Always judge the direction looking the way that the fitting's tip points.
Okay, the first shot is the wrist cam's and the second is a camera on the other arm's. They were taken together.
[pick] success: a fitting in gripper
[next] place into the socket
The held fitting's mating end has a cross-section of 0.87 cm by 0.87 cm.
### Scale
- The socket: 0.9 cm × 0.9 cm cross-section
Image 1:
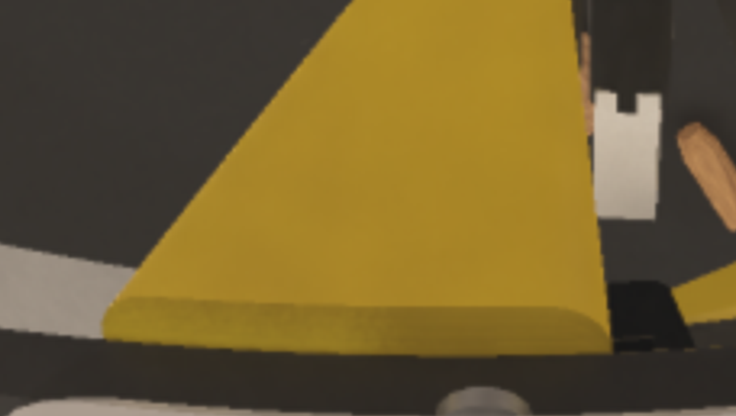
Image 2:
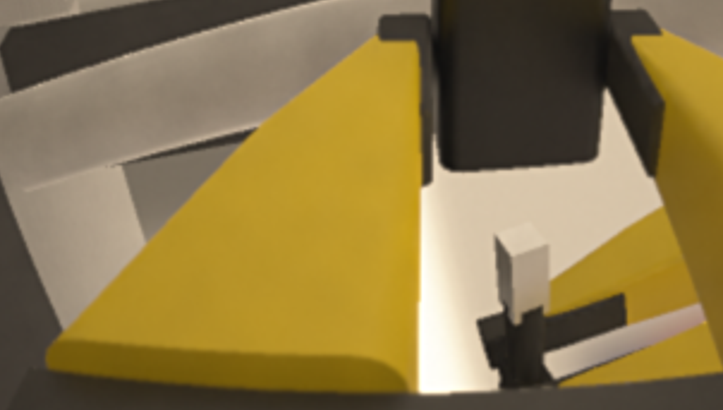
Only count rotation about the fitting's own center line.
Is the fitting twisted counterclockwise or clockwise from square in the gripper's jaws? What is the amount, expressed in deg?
10 deg clockwise
